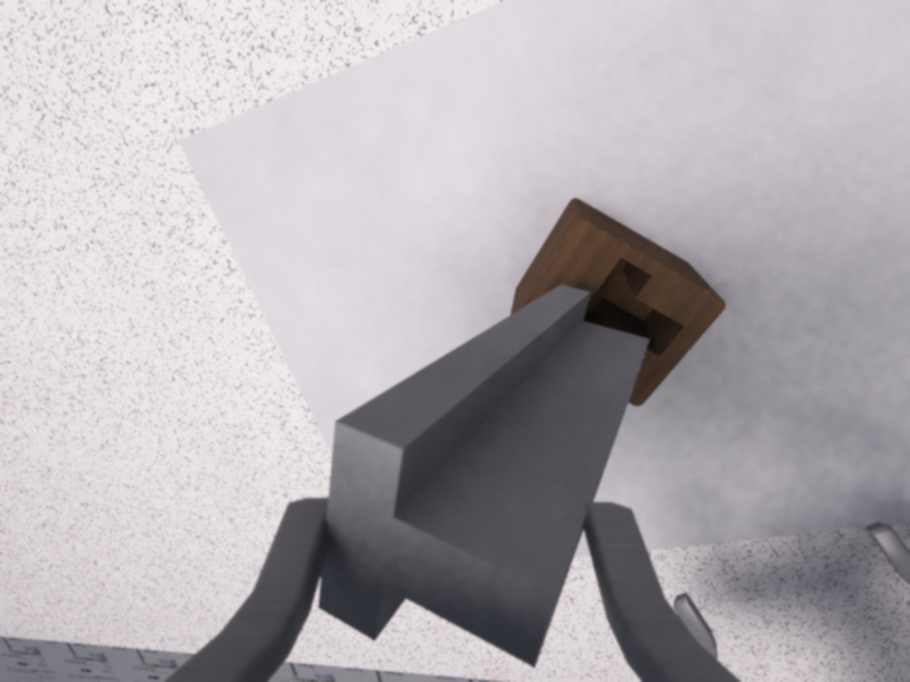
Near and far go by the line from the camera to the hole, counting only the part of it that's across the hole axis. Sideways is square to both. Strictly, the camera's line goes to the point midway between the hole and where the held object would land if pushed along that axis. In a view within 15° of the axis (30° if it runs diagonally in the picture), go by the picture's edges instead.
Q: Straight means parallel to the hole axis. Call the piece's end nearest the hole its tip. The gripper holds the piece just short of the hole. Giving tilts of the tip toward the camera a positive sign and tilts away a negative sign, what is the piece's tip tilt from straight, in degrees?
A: -13°
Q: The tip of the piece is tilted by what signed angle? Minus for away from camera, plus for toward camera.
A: -13°
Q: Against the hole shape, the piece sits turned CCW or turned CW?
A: CCW
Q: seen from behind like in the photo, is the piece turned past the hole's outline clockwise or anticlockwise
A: anticlockwise
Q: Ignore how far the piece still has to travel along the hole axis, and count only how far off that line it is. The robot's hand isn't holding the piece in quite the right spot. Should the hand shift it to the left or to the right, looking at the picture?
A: It should shift it to the right.
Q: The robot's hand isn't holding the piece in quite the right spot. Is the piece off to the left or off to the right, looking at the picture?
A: It's off to the left.
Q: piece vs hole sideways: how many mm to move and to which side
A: 17 mm, right
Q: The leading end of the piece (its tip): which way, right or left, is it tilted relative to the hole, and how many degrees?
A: Right, 11°
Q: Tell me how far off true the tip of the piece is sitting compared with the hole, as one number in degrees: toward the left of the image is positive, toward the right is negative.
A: -11°
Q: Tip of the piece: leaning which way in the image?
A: Right
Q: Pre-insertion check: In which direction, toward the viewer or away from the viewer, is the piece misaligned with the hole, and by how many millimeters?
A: Toward the viewer, 9 mm
